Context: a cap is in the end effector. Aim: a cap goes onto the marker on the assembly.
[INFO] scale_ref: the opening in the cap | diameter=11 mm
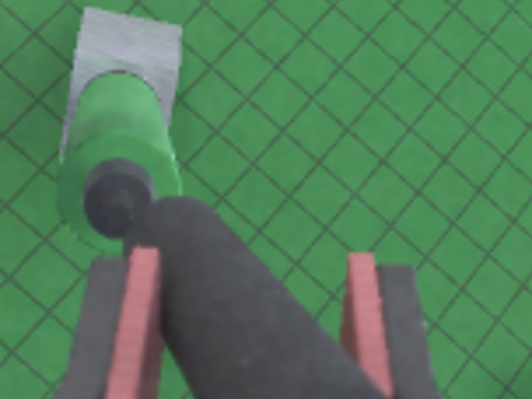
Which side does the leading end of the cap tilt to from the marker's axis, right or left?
left
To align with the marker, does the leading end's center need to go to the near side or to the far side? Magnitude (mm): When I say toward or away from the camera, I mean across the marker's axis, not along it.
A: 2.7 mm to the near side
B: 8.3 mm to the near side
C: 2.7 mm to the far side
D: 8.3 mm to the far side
A
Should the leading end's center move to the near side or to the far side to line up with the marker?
near side
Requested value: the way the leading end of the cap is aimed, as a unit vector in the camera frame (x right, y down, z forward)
[-0.29, -0.33, 0.90]
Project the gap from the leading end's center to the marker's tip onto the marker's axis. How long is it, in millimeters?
Can't tell exactly from nearly end-on: probably 0 to 12 mm. A look from the side would settle it.
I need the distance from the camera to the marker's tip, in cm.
12.3 cm
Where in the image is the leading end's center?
(174, 246)
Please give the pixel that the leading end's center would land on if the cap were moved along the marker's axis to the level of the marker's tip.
(171, 231)
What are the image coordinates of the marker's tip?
(118, 216)
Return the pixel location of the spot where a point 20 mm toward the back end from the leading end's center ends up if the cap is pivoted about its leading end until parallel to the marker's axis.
(185, 300)
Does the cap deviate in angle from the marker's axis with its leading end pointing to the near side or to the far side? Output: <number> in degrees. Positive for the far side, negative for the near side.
-3
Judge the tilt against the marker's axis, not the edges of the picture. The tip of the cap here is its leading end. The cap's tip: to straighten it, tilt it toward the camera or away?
Away, by 3°.
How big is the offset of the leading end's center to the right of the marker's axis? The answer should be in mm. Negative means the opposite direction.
6.6
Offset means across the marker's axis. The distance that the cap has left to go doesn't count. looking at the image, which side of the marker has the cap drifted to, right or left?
right
